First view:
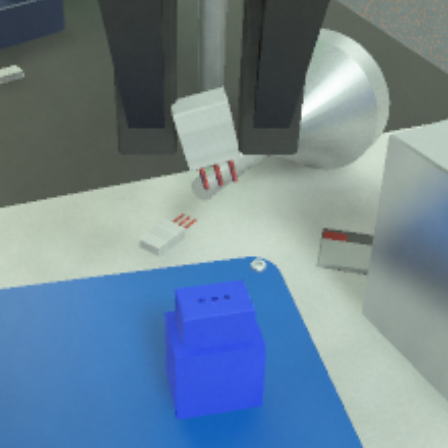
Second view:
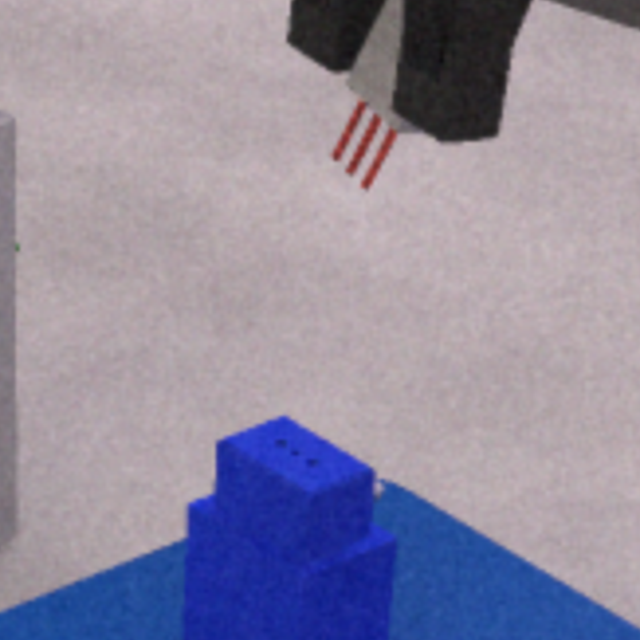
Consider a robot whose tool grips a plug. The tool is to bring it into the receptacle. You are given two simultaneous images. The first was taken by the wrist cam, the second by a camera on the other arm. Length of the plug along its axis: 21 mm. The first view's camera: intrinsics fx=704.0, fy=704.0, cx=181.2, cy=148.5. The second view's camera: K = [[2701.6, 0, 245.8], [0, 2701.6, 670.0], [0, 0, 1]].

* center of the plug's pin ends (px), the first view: (220, 183)
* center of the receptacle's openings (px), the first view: (214, 298)
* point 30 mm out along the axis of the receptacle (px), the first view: (215, 171)
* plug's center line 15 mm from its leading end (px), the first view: (205, 126)
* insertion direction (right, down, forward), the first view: [0.01, 0.87, 0.50]
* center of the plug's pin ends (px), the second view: (349, 173)
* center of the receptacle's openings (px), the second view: (296, 452)
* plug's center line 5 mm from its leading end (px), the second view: (371, 130)
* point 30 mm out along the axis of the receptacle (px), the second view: (313, 186)
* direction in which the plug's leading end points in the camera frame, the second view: [-0.41, 0.75, 0.52]
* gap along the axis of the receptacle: 30.3 mm
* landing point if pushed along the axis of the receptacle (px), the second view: (330, 440)
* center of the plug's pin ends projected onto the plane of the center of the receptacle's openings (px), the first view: (218, 314)
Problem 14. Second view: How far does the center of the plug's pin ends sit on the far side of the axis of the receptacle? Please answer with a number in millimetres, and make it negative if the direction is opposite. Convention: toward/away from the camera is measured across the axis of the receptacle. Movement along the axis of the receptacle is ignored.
3.1
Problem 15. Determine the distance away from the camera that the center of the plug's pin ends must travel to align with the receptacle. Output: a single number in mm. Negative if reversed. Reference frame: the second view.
-3.1
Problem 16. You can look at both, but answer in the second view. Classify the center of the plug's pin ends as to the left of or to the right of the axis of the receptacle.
right
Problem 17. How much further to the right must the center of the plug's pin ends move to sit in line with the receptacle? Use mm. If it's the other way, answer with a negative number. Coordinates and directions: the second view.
-3.5
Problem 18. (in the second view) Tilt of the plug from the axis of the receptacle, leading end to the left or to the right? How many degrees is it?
22 deg left
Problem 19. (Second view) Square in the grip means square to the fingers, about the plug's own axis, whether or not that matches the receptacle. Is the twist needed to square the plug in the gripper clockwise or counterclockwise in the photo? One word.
clockwise
